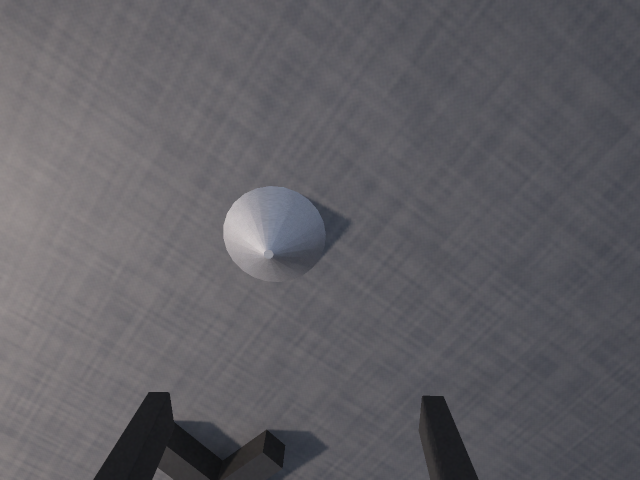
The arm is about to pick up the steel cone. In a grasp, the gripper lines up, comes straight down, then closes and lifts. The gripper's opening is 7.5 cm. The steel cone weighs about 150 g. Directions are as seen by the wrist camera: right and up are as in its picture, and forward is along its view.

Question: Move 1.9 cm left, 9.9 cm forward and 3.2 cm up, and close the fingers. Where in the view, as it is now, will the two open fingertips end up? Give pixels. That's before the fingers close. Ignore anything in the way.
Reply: [197, 278] and [341, 279]

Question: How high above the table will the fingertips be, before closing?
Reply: 0.9 cm

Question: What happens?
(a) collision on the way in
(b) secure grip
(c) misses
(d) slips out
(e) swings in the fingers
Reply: d

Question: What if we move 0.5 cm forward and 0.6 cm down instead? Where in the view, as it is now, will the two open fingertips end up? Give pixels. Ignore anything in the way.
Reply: [177, 424] and [416, 427]
